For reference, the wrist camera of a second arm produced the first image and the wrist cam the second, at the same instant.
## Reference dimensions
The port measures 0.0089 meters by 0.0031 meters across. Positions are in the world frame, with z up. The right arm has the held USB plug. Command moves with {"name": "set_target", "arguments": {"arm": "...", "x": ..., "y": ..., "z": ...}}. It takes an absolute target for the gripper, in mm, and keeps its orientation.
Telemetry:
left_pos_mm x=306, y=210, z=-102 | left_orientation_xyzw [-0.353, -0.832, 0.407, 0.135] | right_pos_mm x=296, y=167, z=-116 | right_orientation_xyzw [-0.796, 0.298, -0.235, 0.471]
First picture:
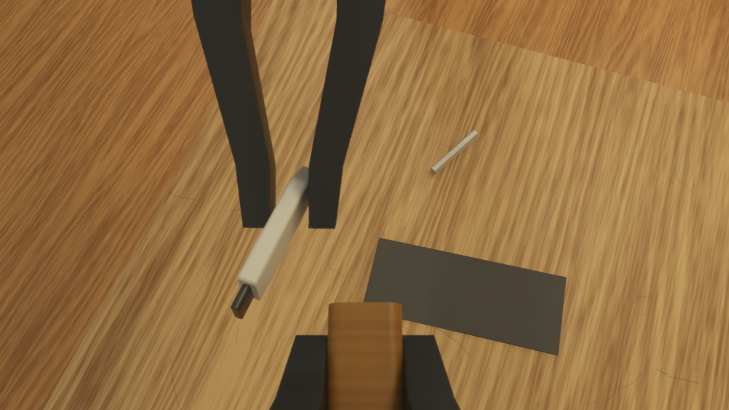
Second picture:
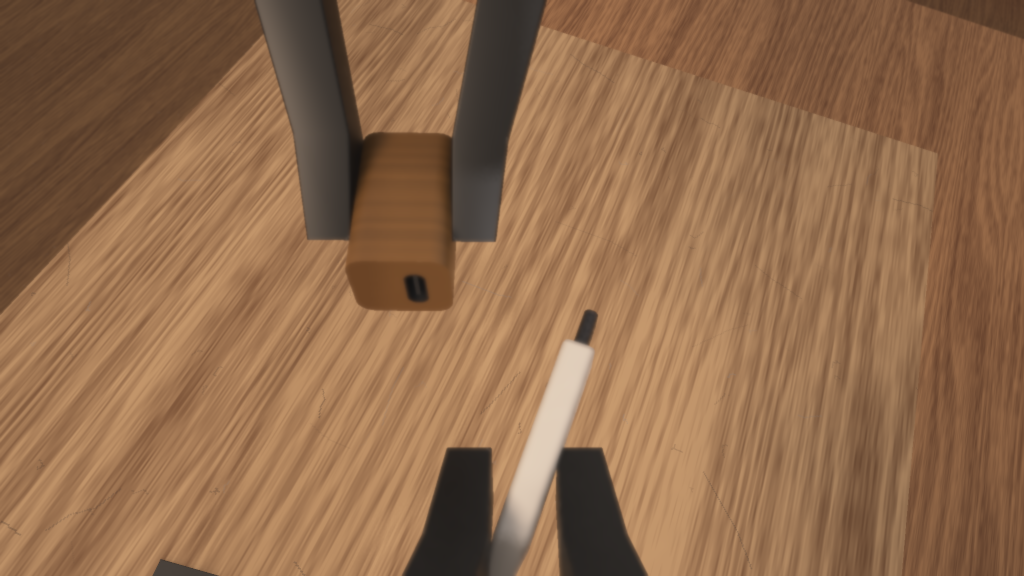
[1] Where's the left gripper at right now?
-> x=306, y=210, z=-102
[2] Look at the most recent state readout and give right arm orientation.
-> [-0.796, 0.298, -0.235, 0.471]
